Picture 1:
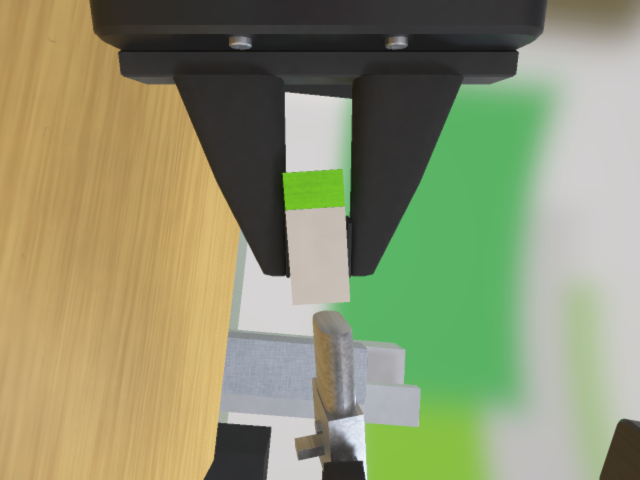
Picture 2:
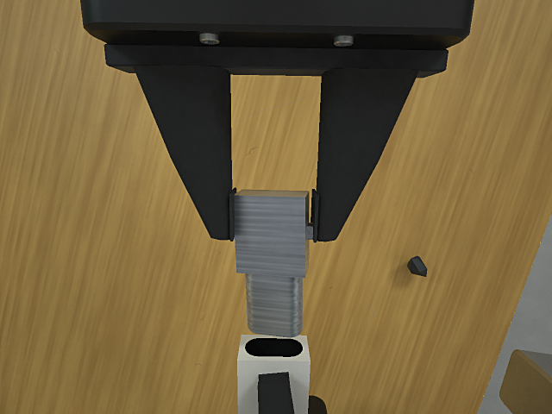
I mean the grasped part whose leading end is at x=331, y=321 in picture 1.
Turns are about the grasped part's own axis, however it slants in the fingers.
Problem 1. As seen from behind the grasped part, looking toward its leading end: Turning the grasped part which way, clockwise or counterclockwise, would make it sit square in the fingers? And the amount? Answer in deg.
12° counterclockwise
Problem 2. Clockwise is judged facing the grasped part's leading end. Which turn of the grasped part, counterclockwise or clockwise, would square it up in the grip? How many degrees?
12° clockwise
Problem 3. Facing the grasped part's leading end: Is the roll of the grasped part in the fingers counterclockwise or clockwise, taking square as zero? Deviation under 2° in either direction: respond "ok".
counterclockwise
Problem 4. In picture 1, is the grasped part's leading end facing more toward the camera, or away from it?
toward
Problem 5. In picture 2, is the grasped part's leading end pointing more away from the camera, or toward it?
away
